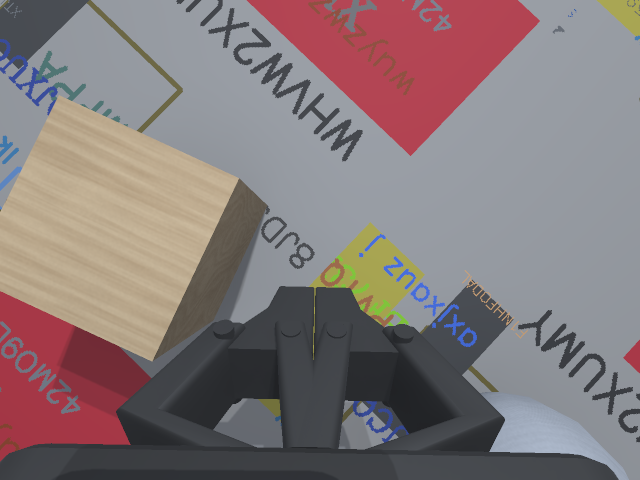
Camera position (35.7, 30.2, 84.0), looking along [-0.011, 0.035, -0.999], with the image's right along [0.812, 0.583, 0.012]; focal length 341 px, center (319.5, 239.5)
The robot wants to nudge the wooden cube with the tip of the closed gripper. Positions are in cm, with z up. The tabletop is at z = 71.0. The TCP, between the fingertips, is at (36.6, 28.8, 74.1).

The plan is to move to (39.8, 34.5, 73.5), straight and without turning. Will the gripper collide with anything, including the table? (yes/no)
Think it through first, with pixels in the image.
Path of the gripper's tip: (314, 310) to (502, 217)
Height above the table: 3.1 cm to 2.5 cm
Nothing is in the way.
Answer: no
